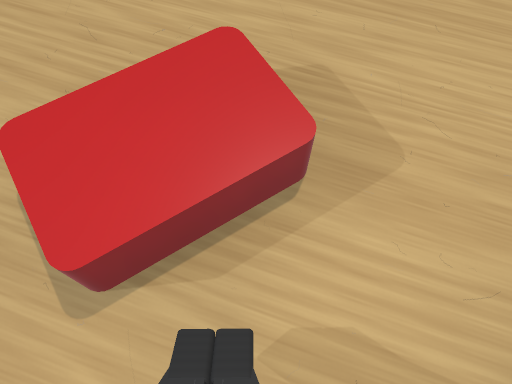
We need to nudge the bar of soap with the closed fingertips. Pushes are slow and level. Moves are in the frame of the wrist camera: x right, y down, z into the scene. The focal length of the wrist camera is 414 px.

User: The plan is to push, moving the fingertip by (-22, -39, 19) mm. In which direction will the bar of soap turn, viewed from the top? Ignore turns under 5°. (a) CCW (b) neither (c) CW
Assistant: c

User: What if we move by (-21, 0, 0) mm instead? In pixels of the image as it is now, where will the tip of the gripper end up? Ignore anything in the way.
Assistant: (136, 345)
